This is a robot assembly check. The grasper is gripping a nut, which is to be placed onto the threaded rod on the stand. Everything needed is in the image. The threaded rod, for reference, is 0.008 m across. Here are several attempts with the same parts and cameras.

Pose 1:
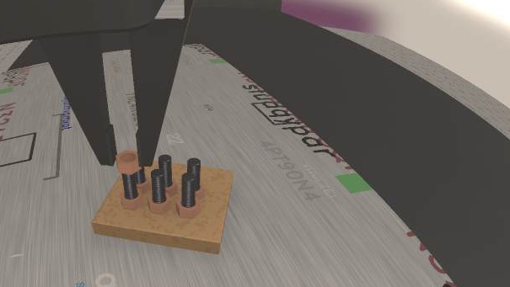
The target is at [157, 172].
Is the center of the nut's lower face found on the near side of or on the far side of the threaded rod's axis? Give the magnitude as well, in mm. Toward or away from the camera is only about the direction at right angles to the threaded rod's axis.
5 mm to the far side

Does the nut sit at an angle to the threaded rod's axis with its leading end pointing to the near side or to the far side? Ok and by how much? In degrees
5 degrees to the far side

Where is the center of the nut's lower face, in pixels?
[129, 167]

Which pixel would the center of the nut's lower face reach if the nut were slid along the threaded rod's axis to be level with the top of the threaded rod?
[129, 169]

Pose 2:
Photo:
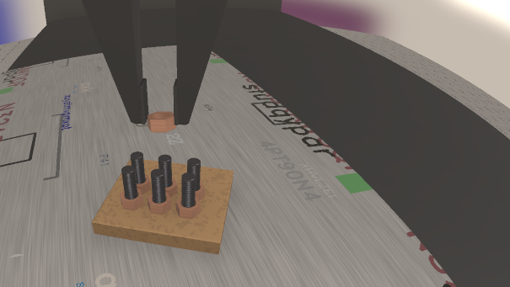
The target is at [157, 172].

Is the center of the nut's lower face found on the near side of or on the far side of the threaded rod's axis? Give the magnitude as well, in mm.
1 mm to the far side

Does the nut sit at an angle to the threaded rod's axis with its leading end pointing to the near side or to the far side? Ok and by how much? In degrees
7 degrees to the near side

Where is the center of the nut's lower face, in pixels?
[162, 127]

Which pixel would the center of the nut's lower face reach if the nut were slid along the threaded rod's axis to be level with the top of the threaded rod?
[163, 170]

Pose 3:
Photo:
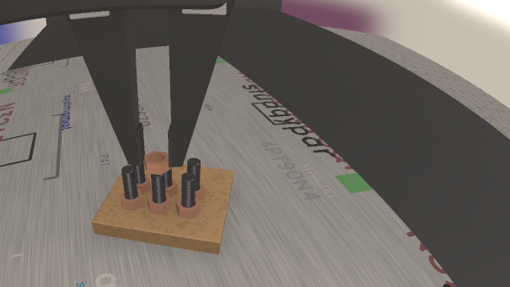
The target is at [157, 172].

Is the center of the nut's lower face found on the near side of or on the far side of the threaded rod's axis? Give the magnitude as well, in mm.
0 mm

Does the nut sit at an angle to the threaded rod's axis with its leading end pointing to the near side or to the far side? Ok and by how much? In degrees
0 degrees

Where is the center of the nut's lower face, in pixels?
[157, 168]

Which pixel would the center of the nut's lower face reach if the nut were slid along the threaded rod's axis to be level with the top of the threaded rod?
[157, 172]

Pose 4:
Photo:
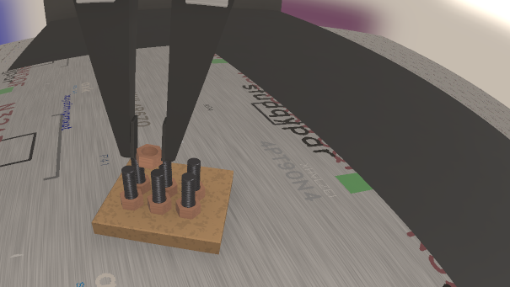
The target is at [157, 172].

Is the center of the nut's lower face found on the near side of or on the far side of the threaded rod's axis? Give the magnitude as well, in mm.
1 mm to the far side

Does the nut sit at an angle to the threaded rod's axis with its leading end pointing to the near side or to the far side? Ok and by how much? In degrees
4 degrees to the far side

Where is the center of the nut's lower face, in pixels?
[149, 161]

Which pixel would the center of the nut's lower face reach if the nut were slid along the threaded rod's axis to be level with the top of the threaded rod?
[150, 171]

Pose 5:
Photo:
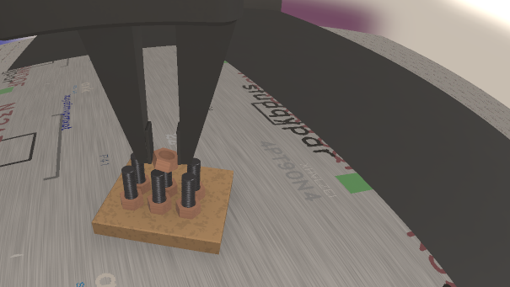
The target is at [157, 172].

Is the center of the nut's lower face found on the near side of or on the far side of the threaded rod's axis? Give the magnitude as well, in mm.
1 mm to the far side

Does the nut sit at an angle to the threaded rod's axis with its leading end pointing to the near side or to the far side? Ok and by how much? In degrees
1 degree to the far side

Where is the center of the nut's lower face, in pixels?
[164, 165]

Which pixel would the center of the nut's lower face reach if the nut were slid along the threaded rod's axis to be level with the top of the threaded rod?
[164, 170]

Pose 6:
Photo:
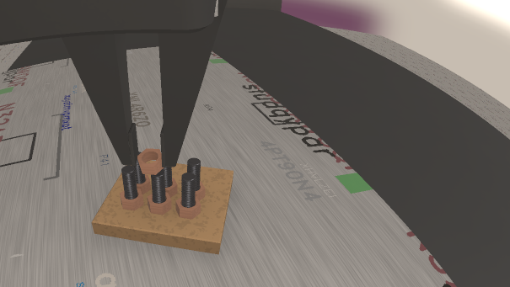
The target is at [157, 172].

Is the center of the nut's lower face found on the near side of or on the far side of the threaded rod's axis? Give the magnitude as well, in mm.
0 mm

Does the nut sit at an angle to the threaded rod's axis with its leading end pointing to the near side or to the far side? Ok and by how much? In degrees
13 degrees to the far side

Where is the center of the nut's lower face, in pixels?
[152, 165]

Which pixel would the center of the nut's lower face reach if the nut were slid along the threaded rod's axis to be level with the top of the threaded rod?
[152, 172]

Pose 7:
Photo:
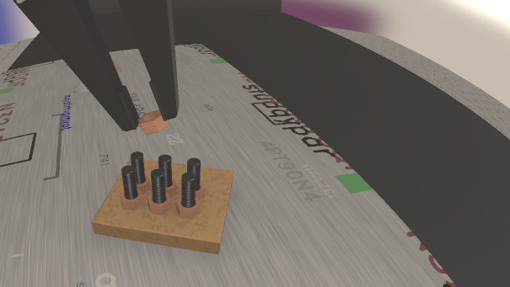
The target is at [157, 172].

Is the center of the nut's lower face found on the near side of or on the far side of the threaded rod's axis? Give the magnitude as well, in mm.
0 mm

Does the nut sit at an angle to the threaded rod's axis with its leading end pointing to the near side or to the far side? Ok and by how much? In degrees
5 degrees to the near side

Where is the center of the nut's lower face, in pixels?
[155, 128]

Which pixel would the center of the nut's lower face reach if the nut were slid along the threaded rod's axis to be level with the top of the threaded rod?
[157, 172]

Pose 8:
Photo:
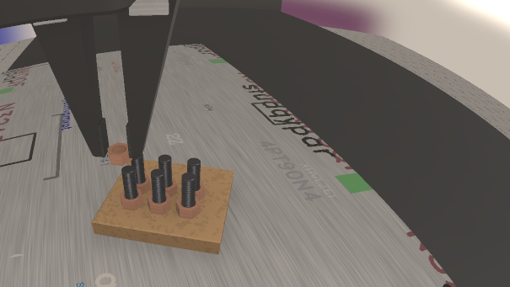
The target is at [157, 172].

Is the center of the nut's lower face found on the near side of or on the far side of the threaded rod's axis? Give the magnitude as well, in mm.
17 mm to the far side

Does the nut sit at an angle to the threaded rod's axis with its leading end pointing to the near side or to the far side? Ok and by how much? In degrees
5 degrees to the far side

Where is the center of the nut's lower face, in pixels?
[120, 158]

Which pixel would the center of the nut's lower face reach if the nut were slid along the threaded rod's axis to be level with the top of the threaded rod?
[120, 159]
